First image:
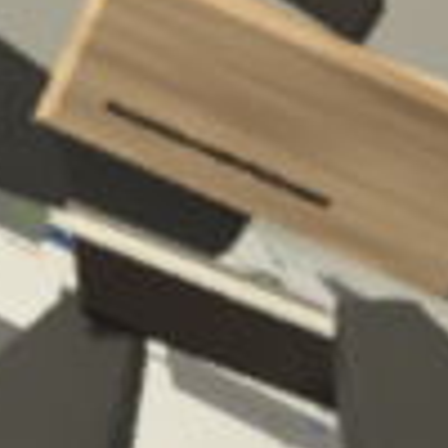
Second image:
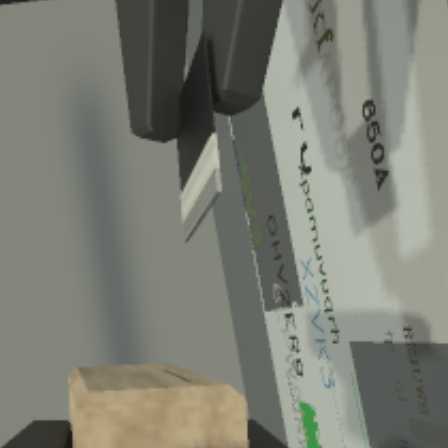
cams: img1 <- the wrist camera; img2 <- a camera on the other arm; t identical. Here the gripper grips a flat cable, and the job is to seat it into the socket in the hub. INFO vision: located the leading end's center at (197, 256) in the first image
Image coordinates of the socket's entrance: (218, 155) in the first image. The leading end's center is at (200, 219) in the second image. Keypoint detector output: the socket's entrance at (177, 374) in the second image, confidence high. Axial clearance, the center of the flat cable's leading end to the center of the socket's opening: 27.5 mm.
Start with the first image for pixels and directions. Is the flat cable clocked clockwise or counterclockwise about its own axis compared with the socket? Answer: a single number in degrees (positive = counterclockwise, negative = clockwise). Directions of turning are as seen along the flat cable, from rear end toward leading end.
-0.3
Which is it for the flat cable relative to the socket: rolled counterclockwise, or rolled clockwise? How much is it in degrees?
Clockwise, 0.3°
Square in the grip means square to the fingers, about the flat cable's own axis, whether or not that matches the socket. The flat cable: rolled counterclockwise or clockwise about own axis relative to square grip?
Clockwise
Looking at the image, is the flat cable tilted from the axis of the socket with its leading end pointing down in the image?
No
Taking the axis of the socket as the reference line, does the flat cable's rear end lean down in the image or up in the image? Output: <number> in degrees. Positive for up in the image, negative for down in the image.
-3.3
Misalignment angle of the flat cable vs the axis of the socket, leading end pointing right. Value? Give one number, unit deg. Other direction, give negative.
-7.8
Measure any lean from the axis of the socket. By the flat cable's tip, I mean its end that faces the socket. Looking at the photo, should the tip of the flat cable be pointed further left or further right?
It should be pointed further right.
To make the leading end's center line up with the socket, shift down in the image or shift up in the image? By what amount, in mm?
Up, 4.8 mm
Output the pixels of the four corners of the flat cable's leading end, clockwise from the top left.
(72, 202), (320, 303), (317, 309), (69, 208)
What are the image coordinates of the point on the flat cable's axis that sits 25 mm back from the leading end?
(236, 354)
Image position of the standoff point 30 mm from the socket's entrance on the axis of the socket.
(222, 217)
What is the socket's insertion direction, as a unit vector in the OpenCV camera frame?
[0.01, -0.07, 1.00]
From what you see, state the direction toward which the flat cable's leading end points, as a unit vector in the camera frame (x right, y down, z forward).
[-0.12, -0.12, 0.99]
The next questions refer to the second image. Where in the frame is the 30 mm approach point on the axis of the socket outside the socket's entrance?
(170, 207)
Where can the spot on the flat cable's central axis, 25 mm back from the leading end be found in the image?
(189, 94)
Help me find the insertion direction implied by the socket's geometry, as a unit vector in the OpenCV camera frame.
[0.04, 0.99, -0.10]
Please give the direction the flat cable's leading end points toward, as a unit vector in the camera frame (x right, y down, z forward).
[0.06, 0.97, -0.24]
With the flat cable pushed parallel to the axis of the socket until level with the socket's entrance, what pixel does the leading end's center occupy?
(208, 373)
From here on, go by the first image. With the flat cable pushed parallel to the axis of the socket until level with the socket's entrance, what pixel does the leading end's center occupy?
(197, 193)
